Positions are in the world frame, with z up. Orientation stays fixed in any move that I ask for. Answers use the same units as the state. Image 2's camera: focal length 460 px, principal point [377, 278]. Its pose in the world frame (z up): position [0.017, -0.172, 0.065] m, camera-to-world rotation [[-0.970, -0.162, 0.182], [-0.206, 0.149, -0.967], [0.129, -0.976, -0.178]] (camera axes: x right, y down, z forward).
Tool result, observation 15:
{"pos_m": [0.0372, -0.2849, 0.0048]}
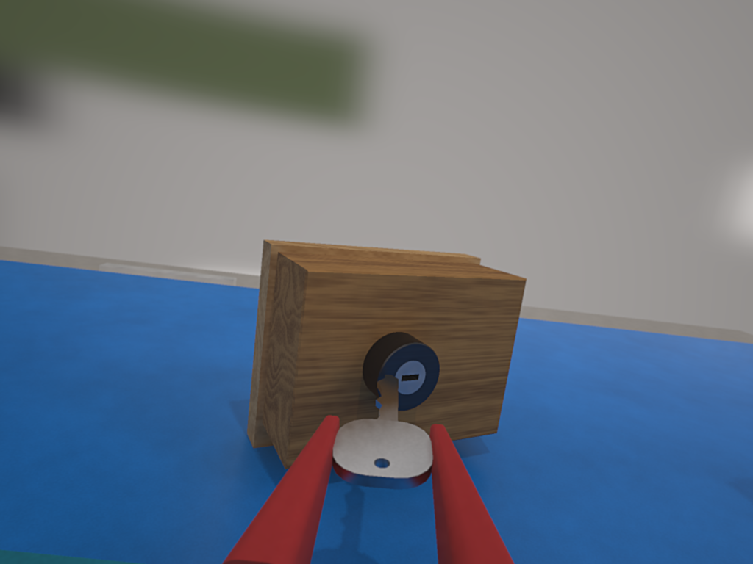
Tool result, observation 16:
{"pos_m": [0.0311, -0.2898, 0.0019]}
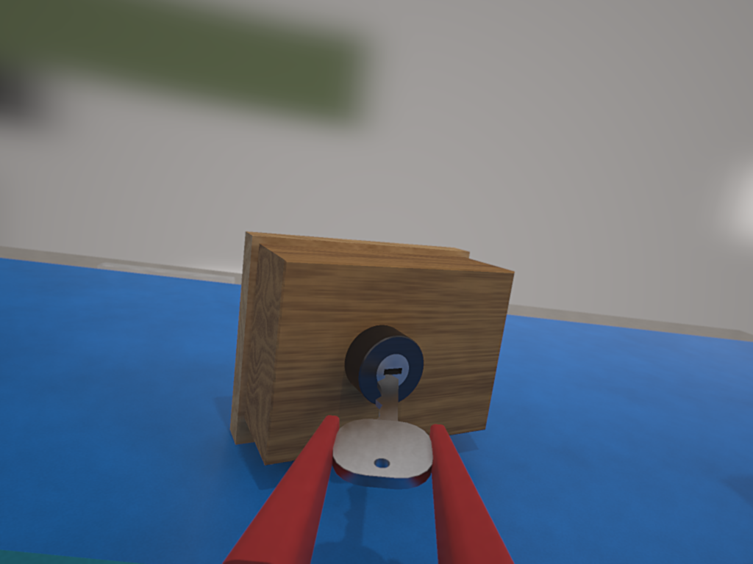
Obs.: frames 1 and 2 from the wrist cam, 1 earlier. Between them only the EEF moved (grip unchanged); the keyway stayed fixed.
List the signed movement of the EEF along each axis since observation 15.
[-0.0061, -0.0049, -0.0029]
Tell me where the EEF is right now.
[0.0311, -0.2898, 0.0019]
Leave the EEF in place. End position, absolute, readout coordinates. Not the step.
[0.0311, -0.2898, 0.0019]
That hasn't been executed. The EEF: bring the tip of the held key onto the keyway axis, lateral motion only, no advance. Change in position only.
[-0.0024, -0.0019, 0.0011]
